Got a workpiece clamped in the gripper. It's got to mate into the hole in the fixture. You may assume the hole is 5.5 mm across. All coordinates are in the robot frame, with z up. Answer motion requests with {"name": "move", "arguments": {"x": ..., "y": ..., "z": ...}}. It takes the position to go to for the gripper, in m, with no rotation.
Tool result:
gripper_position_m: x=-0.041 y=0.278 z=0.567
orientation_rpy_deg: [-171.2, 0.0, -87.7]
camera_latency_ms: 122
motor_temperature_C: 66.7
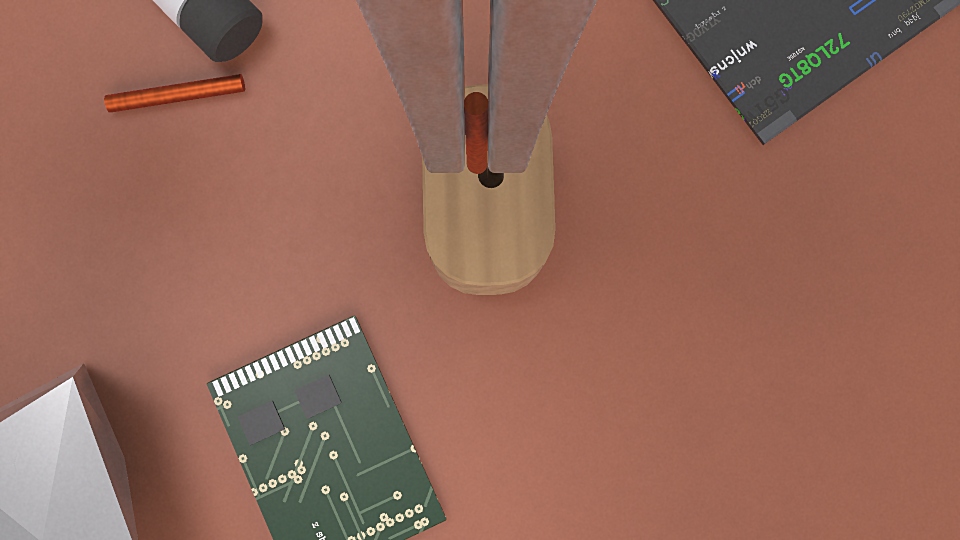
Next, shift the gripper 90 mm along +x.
{"name": "move", "arguments": {"x": 0.049, "y": 0.278, "z": 0.567}}

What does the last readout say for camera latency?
122 ms
